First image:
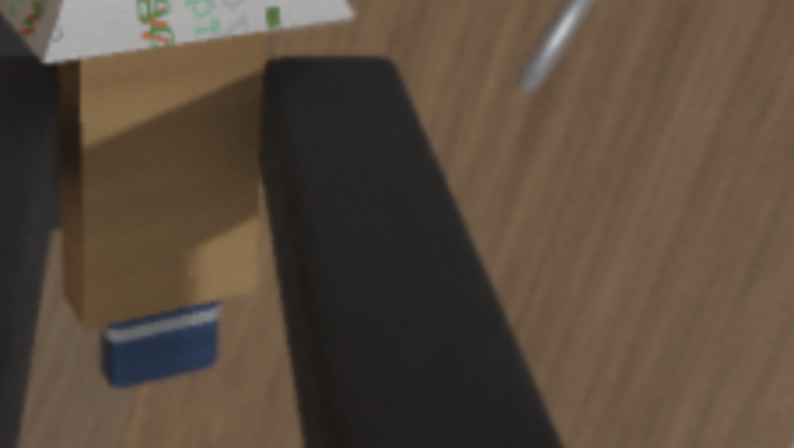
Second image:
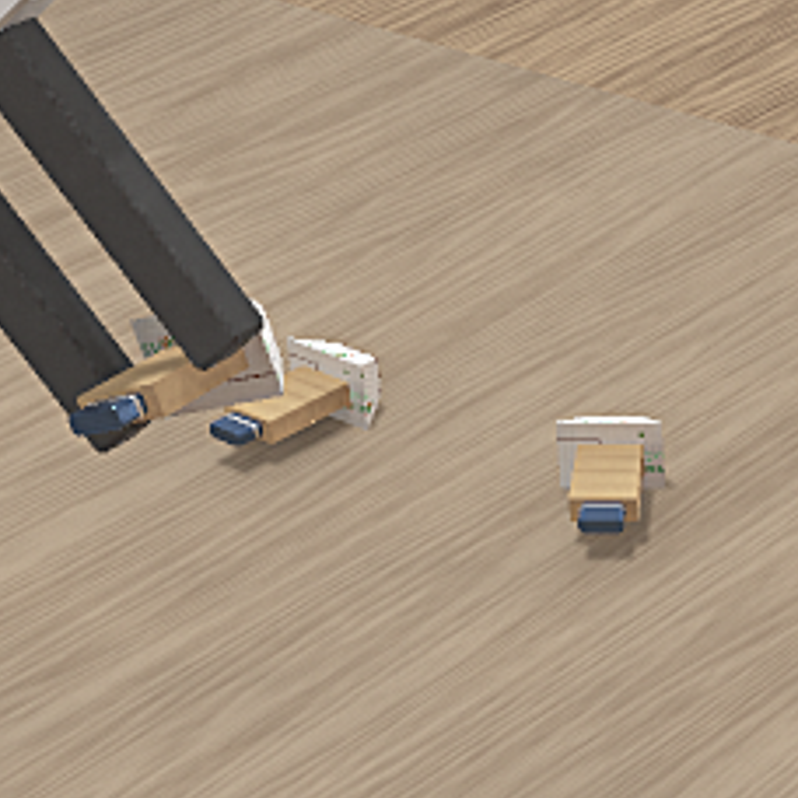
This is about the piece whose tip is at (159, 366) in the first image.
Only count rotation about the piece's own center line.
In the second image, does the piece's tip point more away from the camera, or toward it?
toward

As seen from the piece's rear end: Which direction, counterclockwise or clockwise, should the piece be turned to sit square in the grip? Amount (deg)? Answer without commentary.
clockwise, 22.2°
